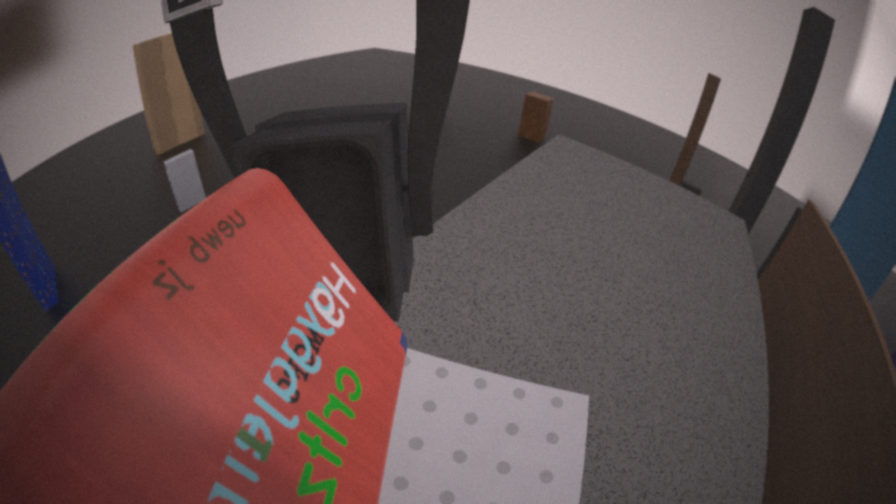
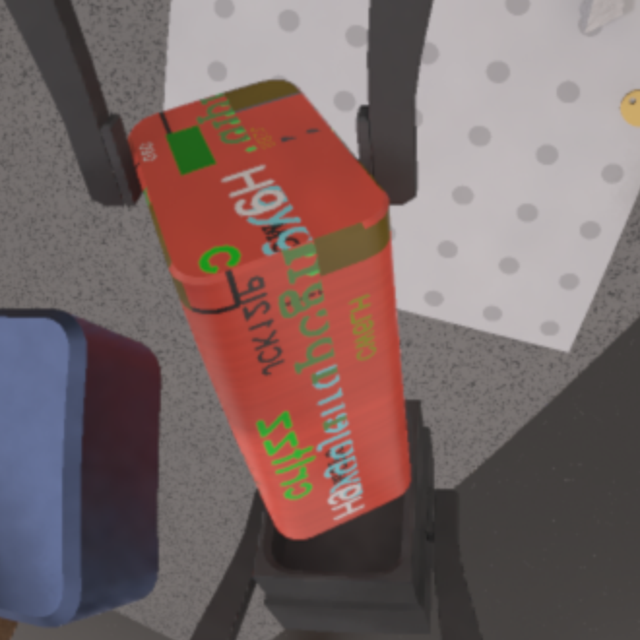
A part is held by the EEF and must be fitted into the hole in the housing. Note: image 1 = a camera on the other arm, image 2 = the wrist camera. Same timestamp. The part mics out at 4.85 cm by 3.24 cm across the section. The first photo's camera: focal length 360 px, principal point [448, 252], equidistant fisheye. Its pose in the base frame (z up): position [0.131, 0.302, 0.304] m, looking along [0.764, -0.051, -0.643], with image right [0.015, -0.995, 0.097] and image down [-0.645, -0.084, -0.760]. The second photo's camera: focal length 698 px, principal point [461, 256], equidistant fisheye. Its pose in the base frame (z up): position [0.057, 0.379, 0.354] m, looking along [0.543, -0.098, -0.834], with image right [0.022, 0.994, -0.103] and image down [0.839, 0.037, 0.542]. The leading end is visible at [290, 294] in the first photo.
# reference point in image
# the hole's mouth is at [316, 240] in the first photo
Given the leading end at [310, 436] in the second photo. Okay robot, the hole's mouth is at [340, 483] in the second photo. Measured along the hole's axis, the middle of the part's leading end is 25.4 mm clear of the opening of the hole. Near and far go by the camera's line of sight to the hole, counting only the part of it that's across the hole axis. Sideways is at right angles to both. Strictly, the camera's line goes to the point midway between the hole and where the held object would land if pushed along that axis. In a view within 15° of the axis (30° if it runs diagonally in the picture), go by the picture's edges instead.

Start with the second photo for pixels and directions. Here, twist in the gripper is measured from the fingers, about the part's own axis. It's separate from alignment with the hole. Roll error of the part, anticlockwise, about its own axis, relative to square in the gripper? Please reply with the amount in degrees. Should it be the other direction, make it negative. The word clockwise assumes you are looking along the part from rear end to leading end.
31

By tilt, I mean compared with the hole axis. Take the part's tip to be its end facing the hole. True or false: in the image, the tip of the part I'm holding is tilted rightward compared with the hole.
False

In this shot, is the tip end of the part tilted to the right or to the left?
It's tilted to the left.

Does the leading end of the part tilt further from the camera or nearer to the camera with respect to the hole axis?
Further

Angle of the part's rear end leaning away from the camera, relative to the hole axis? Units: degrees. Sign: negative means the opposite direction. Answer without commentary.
-2

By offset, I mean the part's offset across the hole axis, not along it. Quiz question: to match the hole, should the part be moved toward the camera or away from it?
Away from it

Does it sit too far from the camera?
No.

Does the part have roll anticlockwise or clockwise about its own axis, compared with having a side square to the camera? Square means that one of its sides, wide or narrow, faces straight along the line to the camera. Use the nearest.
Anticlockwise

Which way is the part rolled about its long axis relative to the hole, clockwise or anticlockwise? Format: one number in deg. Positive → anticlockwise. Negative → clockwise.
31

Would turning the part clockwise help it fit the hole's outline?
Yes.

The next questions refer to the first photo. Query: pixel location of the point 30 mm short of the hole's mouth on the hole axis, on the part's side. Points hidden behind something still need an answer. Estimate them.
[273, 315]

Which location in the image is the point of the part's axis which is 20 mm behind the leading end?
[246, 365]

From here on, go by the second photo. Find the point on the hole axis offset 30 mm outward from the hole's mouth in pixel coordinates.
[318, 419]

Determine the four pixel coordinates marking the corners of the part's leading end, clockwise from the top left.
[219, 390], [330, 345], [416, 486], [288, 545]

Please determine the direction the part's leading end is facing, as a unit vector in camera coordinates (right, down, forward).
[-0.01, 0.74, 0.68]

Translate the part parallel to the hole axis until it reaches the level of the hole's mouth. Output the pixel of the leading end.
[330, 489]

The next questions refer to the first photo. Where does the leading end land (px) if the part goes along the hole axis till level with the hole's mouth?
[324, 234]

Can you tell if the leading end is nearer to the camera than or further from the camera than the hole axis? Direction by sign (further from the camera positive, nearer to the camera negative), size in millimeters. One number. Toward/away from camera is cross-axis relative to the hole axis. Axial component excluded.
-3

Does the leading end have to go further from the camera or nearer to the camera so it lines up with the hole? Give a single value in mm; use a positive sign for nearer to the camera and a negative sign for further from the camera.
-3

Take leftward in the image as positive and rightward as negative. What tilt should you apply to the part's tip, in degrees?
3°

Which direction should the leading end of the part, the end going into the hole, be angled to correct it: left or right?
left
